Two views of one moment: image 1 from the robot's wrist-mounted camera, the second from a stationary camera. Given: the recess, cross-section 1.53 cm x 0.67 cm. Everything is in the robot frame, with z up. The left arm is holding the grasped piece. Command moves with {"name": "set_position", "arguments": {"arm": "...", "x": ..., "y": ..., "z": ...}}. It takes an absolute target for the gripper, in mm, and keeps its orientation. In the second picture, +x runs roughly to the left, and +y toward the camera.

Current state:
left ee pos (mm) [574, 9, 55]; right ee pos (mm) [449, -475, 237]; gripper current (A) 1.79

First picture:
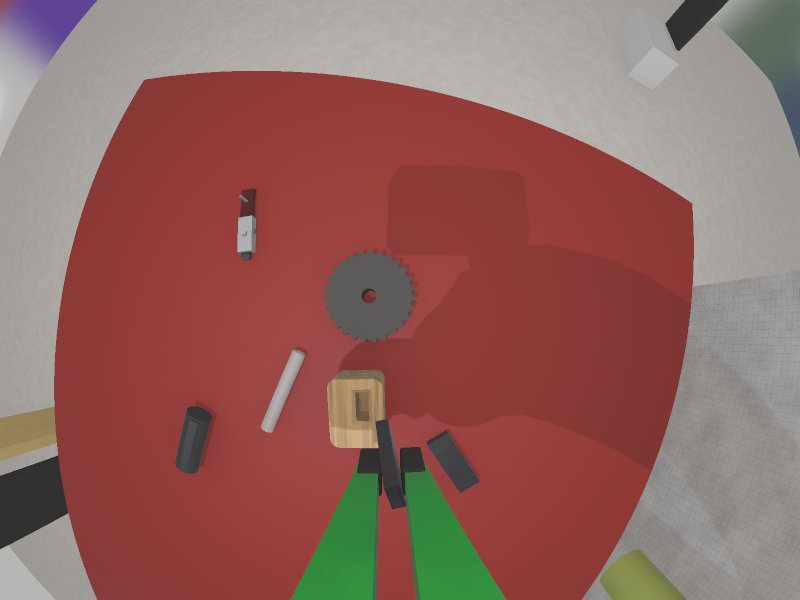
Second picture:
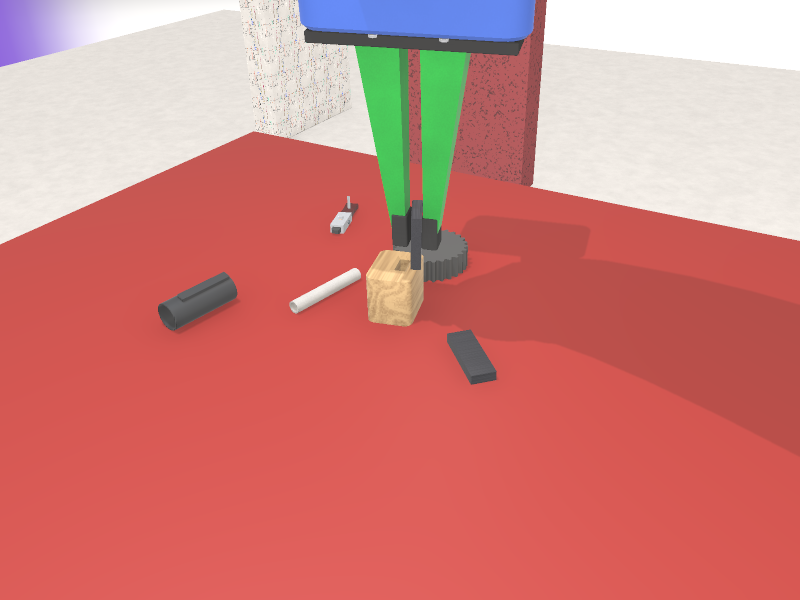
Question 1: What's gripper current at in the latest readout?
1.79 A

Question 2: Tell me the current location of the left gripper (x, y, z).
[574, 9, 55]
